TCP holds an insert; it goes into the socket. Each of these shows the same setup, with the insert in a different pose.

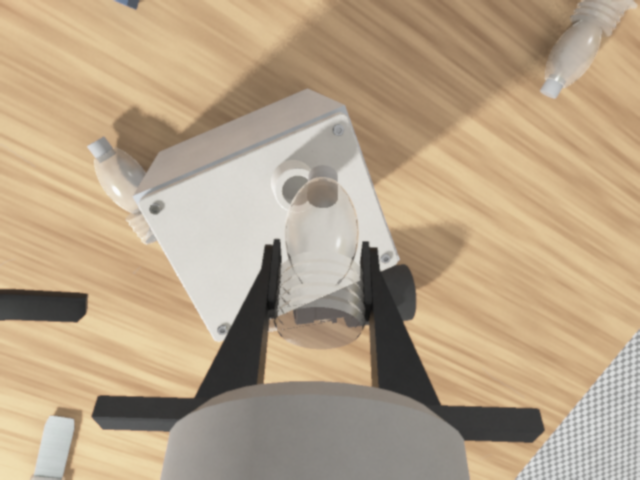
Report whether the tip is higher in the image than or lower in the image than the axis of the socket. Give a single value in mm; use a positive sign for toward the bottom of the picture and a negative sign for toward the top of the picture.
-8.8
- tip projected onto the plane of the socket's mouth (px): [316, 167]

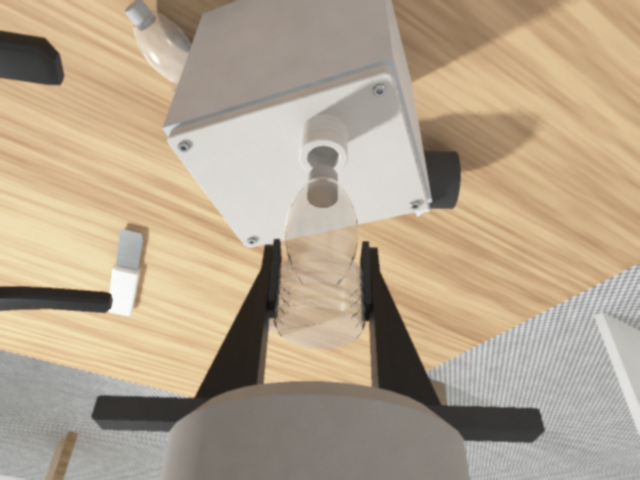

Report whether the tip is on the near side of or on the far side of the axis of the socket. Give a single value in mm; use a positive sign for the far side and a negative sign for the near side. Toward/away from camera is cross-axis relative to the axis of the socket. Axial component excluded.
0.0
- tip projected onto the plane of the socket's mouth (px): [323, 158]

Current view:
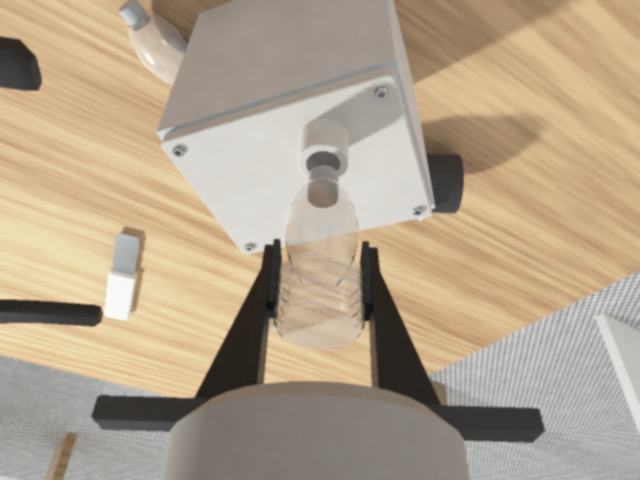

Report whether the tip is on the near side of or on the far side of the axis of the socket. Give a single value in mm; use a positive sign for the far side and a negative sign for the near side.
3.5
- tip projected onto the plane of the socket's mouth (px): [323, 171]

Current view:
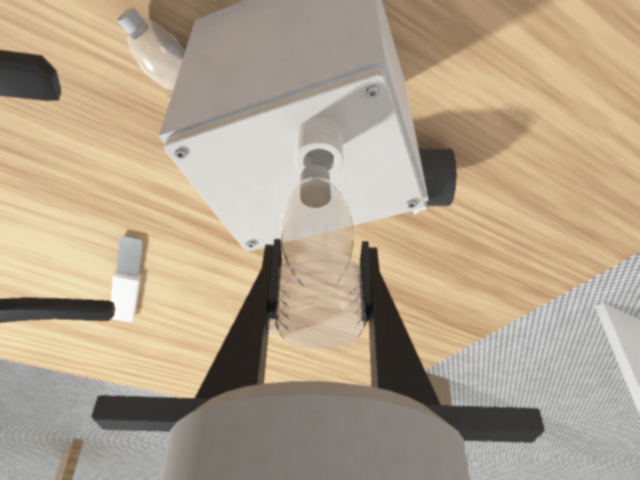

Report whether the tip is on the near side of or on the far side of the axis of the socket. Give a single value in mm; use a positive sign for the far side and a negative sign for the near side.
-1.9
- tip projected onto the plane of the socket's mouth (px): [314, 157]

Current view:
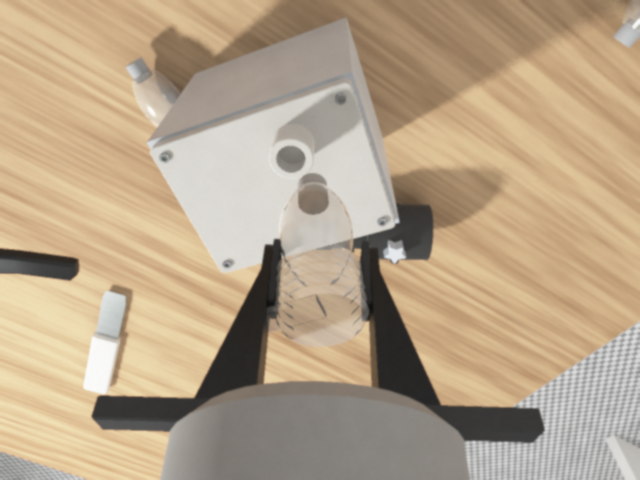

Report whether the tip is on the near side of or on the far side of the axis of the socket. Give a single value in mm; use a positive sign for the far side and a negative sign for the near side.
-2.2
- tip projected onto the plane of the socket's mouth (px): [313, 156]

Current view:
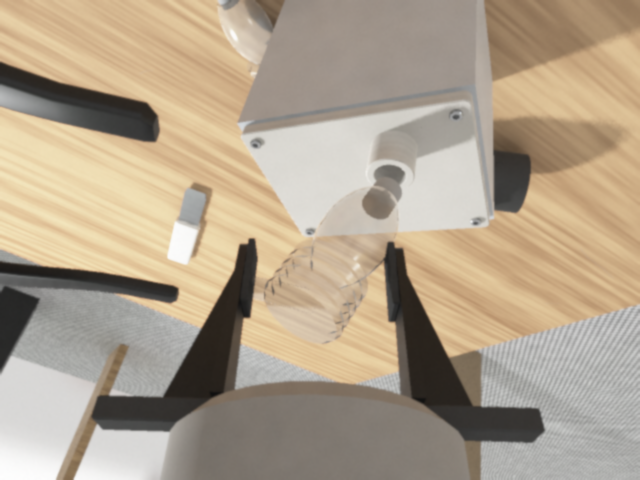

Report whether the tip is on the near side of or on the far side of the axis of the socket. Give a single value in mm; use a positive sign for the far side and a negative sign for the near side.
-4.0
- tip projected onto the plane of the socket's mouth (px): [391, 168]

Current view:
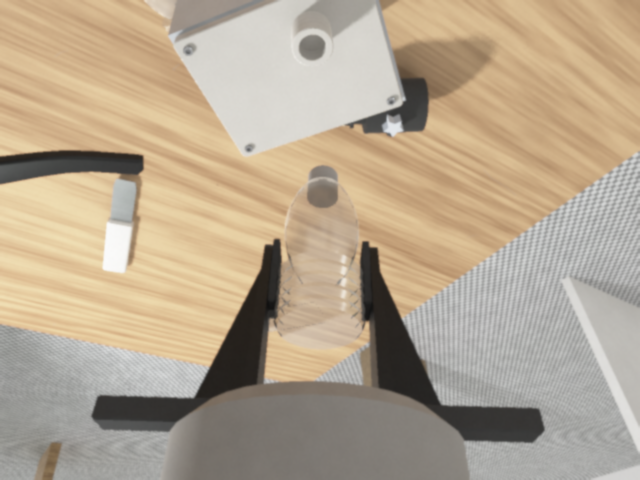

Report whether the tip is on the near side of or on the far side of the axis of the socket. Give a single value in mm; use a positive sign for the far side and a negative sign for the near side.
9.6
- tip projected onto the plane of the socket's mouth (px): [312, 68]

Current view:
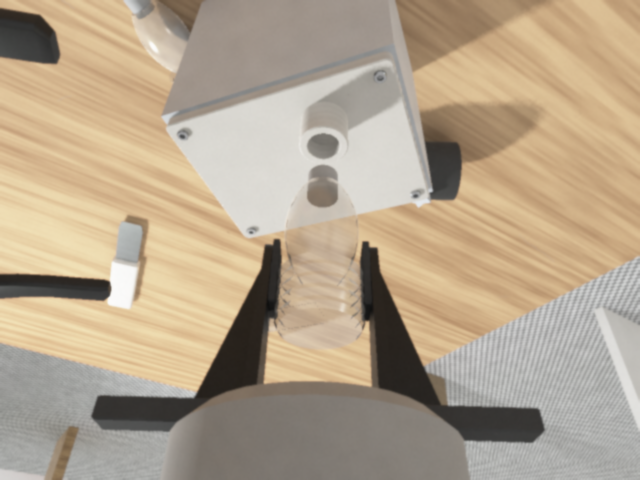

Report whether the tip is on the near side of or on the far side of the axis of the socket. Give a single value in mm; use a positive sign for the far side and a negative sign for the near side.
3.4
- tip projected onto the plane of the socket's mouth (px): [323, 153]
